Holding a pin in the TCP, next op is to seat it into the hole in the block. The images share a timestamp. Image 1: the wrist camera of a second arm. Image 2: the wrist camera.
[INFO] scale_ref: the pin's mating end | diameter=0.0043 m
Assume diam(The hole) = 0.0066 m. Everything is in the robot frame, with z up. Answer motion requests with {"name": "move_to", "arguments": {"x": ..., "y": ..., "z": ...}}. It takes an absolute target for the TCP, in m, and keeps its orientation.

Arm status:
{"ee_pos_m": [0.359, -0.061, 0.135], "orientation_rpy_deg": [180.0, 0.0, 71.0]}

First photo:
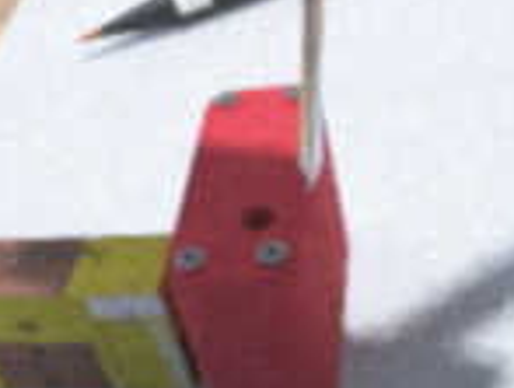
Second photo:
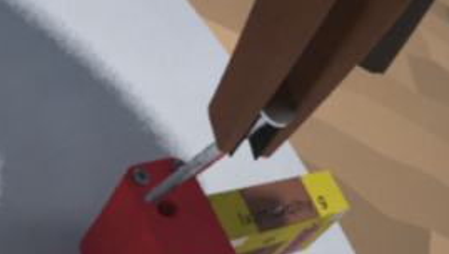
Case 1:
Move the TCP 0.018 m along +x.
{"name": "move_to", "arguments": {"x": 0.377, "y": -0.061, "z": 0.135}}
